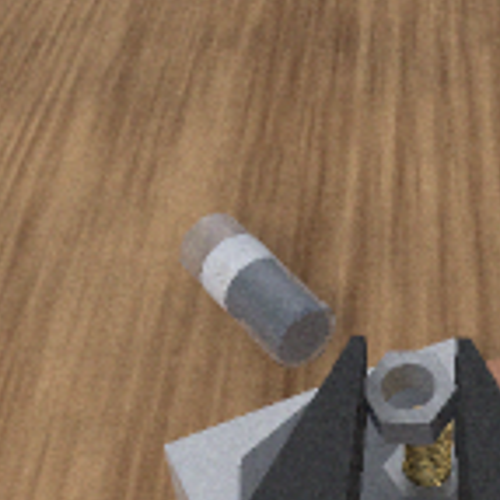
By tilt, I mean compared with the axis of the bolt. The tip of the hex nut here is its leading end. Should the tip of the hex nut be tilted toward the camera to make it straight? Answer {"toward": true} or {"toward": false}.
{"toward": true}
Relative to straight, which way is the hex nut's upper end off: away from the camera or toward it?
Its upper end is off toward the camera.
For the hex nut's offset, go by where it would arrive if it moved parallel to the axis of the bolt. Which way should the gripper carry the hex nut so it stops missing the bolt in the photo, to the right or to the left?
It should carry it to the right.
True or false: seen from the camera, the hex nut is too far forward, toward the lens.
True
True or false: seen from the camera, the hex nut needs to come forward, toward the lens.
False
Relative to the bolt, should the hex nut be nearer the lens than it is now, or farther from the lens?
Farther
